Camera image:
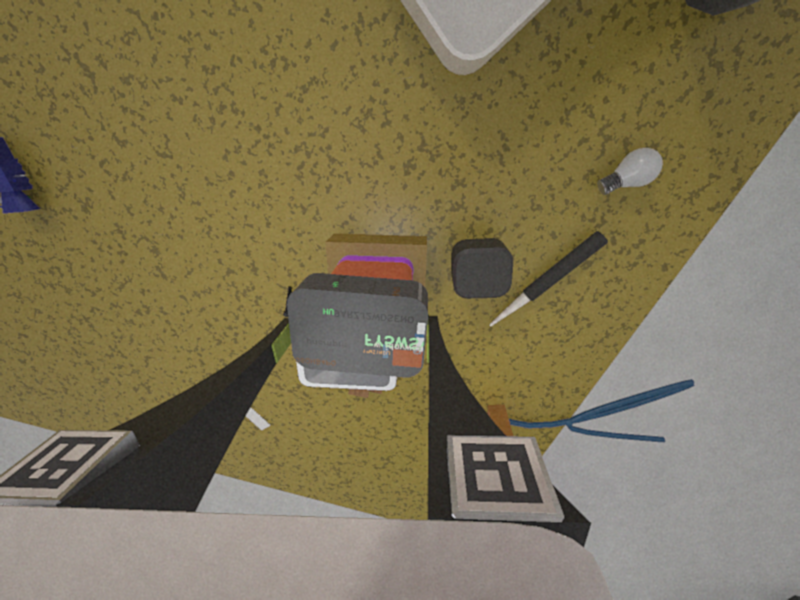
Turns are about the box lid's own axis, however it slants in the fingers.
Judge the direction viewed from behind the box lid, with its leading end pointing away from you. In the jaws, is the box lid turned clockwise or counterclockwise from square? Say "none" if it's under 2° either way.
Clockwise

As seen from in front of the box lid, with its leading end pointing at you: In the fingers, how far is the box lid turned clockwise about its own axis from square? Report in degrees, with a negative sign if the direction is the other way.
-6

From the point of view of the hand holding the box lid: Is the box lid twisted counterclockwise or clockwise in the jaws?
Clockwise

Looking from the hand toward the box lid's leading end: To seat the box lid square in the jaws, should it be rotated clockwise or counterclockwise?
Counterclockwise
